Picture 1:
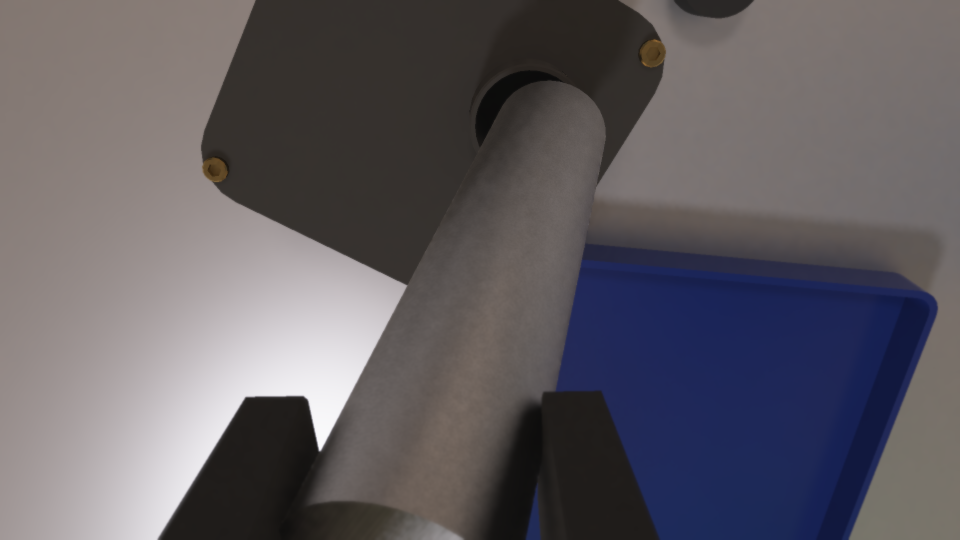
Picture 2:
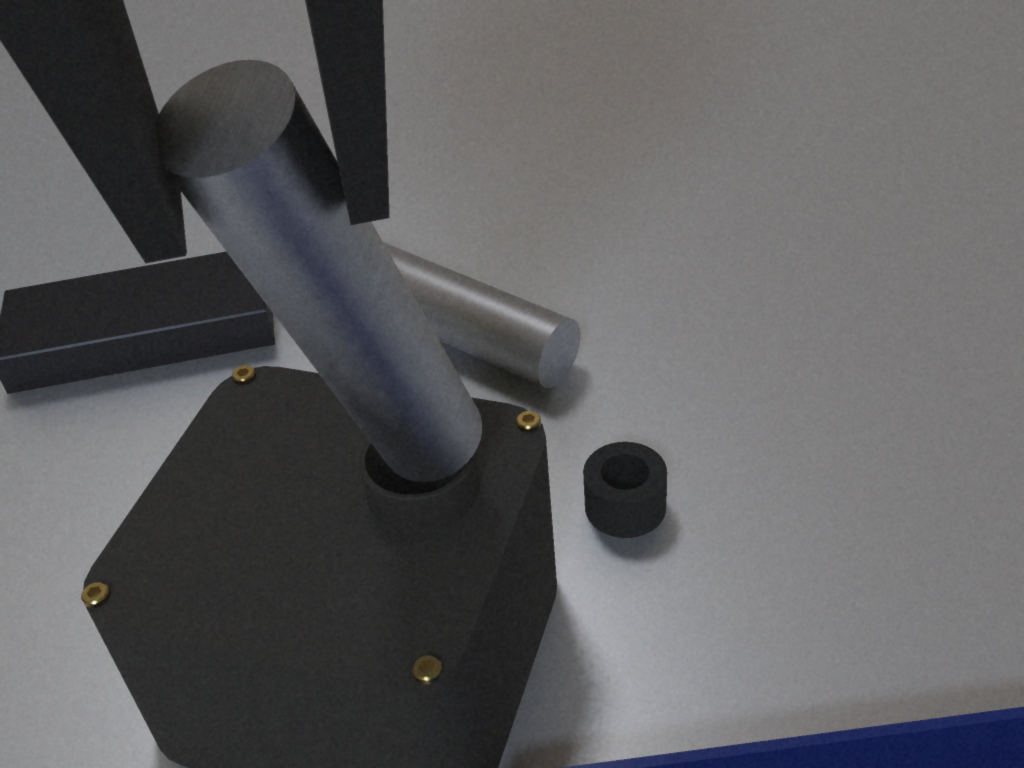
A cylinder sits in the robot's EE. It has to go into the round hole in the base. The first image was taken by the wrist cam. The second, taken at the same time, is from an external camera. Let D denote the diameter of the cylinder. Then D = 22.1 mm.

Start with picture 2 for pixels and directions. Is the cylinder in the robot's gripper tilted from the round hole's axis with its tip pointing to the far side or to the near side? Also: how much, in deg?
Far side, 14°

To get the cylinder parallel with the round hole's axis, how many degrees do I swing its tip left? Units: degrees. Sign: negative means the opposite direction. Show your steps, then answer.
Tip at [431, 434]
50 mm back along its center line: [343, 300]
If it were straight, that would be at [398, 239]
The difference has a component of 64.4 px left
At about 5.66 px/mm, that's 64.4 / 5.66 = 11.4 mm
Its rear end leans asin(11.4 / 50) = 13° that way, so its tip points right
Final answer: 13
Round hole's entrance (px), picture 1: [528, 125]
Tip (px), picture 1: [549, 134]
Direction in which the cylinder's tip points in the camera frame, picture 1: [0.23, -0.57, 0.79]
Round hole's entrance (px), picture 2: [416, 455]
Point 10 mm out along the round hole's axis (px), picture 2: [410, 421]
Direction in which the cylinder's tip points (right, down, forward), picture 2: [0.25, 0.50, 0.83]
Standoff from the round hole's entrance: 5.9 mm
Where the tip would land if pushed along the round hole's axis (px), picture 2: [434, 453]
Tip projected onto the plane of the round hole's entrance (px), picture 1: [547, 128]
